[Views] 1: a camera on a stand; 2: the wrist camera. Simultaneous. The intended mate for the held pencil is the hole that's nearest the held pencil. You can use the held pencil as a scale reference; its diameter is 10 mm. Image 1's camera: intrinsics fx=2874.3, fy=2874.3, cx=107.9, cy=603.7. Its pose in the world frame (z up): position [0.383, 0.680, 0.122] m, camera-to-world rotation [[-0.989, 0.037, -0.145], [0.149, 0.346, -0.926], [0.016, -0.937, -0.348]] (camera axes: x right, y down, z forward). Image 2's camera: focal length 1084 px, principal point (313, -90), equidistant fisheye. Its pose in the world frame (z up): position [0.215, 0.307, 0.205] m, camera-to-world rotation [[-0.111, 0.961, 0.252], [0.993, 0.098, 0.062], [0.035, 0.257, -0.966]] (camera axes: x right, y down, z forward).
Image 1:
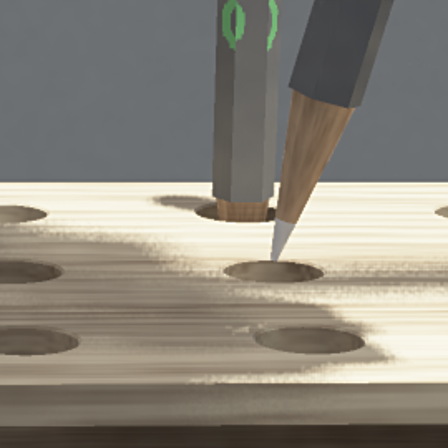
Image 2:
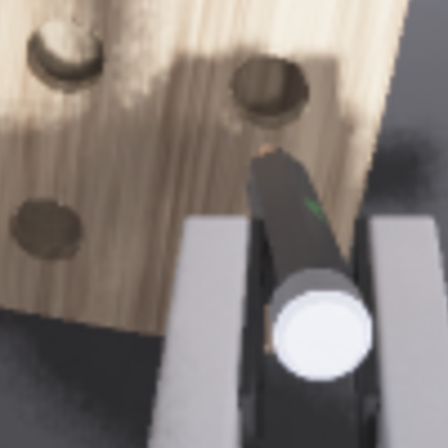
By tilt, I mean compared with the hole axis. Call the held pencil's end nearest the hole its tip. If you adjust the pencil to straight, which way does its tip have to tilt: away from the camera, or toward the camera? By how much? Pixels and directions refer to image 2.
Toward the camera, 14 degrees
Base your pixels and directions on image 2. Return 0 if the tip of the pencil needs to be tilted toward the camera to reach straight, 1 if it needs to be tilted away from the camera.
0
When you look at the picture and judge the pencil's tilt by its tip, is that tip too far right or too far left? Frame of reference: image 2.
The tip is too far left.
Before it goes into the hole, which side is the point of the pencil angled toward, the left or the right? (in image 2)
It's angled toward the left.
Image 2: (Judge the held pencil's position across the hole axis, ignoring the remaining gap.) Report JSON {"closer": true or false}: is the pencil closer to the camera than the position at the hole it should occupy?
{"closer": false}
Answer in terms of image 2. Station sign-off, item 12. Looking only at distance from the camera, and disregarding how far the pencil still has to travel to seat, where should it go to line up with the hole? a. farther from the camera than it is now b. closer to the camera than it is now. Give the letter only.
b
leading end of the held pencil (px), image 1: (273, 260)
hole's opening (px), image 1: (310, 338)
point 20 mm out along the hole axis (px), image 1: (316, 191)
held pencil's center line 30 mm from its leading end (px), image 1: (341, 41)
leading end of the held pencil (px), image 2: (266, 145)
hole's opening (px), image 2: (269, 92)
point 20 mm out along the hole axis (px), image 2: (269, 142)
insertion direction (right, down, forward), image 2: [-0.04, -0.26, 0.97]
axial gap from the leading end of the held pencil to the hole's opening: 10.9 mm
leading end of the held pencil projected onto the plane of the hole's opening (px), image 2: (266, 119)
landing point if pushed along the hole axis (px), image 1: (270, 339)
